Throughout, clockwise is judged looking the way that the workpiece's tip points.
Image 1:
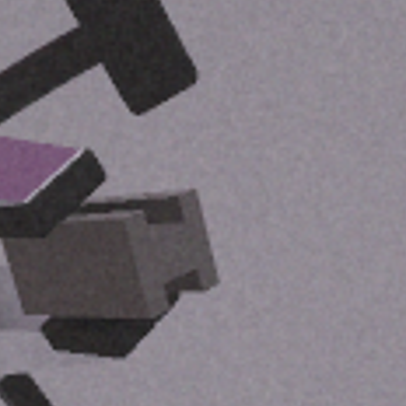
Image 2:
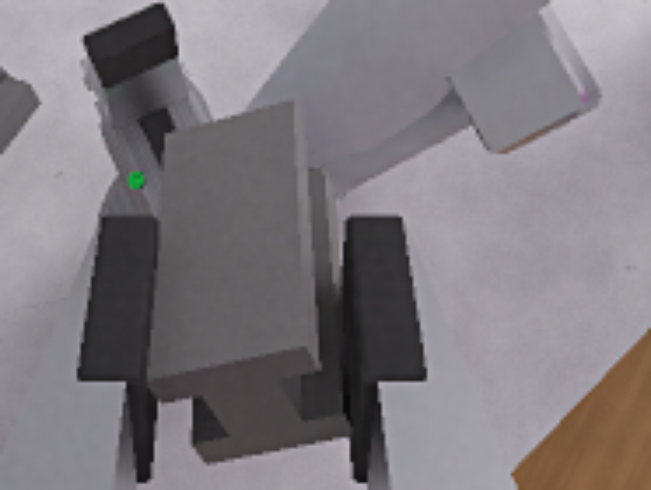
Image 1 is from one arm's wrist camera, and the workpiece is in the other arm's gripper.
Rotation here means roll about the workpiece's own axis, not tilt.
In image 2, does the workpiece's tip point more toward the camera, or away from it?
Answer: away
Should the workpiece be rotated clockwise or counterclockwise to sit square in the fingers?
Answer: clockwise
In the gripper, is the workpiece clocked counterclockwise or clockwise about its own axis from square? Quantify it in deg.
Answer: 20° counterclockwise
